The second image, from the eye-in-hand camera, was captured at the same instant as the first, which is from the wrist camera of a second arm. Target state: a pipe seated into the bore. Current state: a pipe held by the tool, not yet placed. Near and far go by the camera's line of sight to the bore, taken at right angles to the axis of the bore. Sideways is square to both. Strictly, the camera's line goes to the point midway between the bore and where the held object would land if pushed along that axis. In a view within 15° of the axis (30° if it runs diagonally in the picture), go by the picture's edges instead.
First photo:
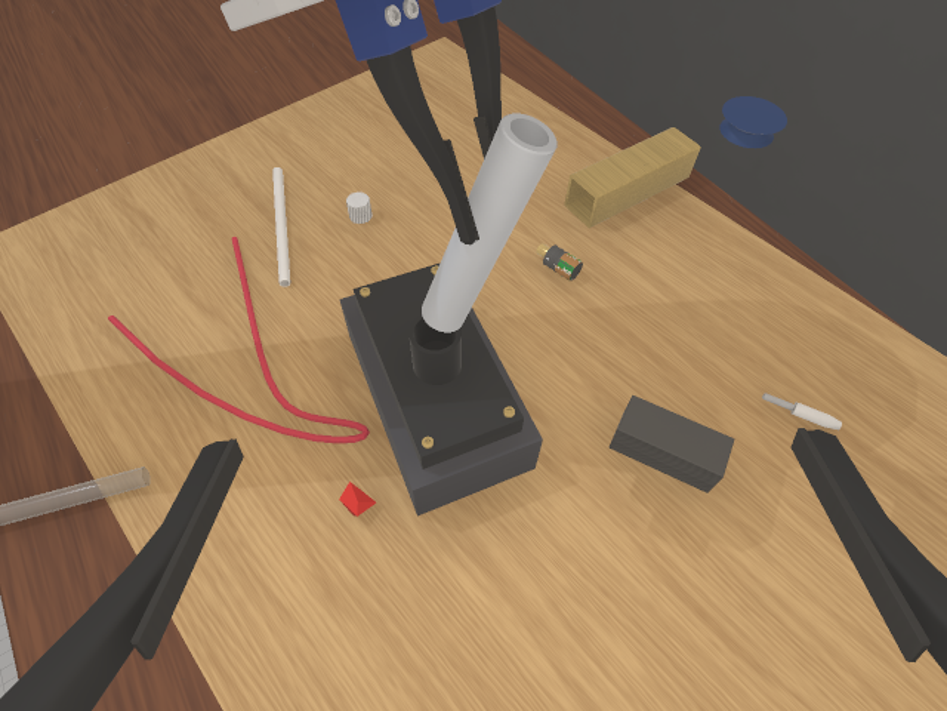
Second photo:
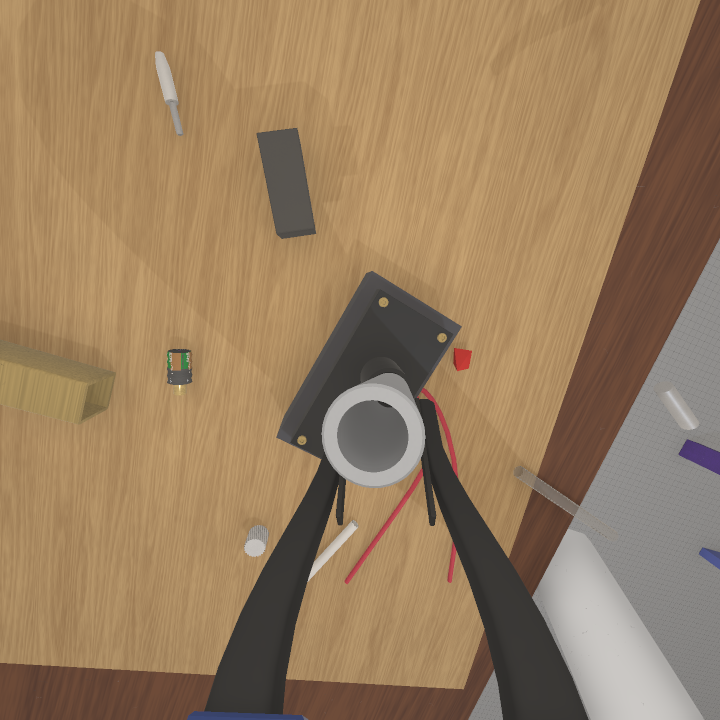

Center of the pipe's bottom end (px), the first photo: (442, 314)
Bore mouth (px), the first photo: (435, 332)
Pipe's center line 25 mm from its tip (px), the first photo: (459, 278)
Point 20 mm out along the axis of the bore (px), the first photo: (433, 305)
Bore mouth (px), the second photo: (388, 390)
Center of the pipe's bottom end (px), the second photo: (388, 393)
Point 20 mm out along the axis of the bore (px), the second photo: (395, 403)
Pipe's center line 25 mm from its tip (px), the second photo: (387, 398)
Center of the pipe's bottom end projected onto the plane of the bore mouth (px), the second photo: (384, 384)
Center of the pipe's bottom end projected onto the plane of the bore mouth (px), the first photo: (443, 332)

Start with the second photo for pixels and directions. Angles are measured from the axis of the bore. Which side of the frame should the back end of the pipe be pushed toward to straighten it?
Right

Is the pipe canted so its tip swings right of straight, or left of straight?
Right

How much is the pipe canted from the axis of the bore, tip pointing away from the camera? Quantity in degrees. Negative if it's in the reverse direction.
18

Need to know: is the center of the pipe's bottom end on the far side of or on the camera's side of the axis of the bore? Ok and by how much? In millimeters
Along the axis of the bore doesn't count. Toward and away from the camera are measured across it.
3.9 mm to the camera's side
